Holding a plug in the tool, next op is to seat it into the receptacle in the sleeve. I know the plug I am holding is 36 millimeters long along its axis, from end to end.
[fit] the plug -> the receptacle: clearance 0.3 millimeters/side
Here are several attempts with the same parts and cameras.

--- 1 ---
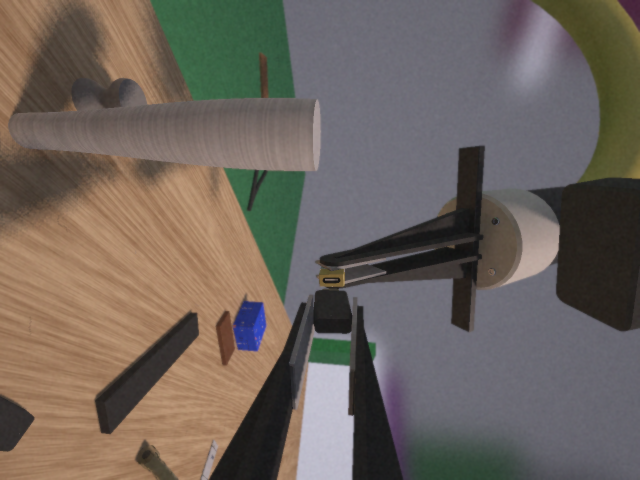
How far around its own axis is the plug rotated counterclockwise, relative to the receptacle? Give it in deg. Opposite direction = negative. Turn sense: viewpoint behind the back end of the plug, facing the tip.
-3
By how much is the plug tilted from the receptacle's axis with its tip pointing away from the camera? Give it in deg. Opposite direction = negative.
3
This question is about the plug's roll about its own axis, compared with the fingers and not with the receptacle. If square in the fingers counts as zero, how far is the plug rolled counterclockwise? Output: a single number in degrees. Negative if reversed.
0
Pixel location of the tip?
(330, 291)
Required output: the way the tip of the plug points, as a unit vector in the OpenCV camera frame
[0.01, -0.18, 0.98]

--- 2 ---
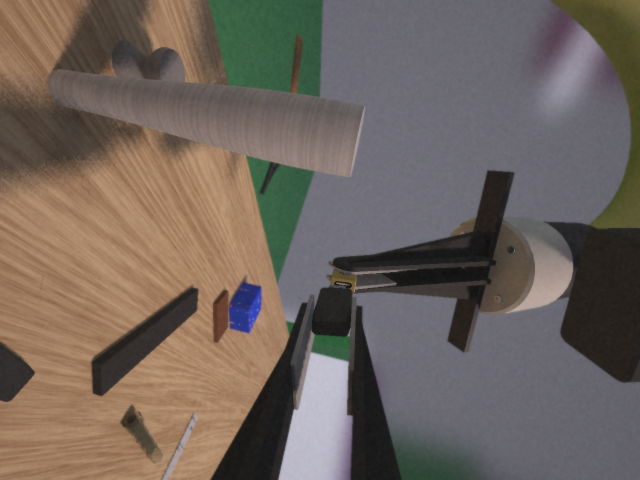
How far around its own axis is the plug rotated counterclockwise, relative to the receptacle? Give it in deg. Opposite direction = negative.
6
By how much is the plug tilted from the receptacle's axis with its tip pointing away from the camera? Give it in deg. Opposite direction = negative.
-1
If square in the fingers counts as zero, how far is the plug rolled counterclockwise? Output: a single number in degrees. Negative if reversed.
0
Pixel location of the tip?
(337, 287)
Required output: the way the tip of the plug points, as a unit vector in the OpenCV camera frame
[0.13, -0.25, 0.96]

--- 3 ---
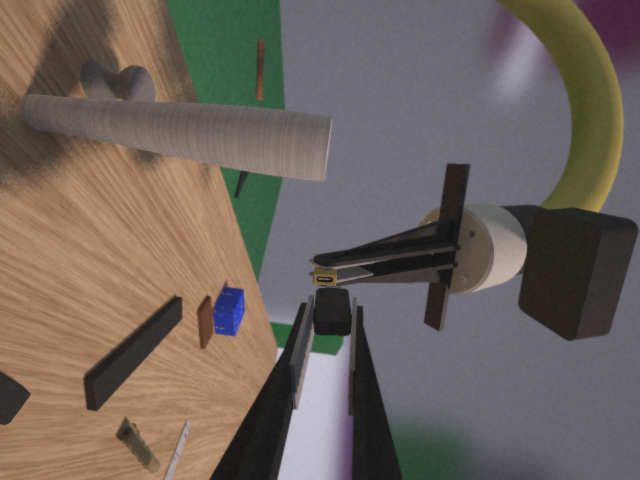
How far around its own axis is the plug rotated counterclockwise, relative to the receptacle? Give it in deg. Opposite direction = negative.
2
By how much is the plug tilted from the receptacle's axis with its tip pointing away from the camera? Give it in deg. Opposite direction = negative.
0
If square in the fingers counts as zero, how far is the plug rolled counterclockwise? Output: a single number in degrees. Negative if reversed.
0
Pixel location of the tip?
(332, 287)
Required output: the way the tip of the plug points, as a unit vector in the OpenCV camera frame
[0.04, -0.24, 0.97]
